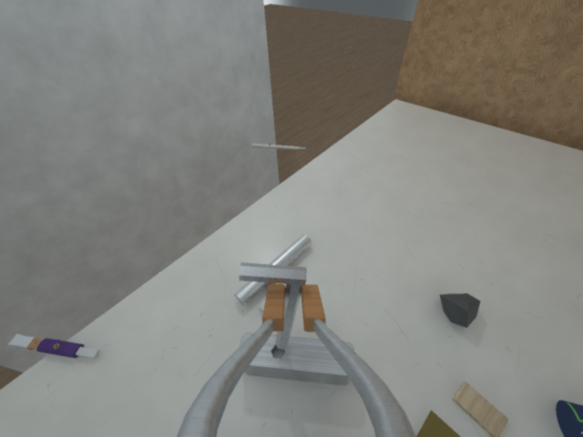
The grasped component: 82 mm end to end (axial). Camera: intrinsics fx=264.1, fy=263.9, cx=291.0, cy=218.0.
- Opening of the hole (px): [277, 351]
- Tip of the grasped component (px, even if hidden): [281, 343]
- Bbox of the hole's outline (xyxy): [271, 344, 284, 357]
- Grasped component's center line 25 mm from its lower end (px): [285, 326]
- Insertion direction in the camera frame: [0.03, 0.68, 0.73]
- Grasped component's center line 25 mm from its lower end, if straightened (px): [279, 330]
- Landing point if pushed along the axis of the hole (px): [282, 347]
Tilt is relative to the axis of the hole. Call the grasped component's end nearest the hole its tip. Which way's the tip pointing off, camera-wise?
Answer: Toward the camera.
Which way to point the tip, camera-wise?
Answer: Away from the camera.
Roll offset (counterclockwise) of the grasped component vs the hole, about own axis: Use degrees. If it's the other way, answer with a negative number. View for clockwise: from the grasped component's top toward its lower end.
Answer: 6
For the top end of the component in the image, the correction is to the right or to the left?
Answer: left
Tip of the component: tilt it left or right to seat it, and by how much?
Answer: Right by 10°
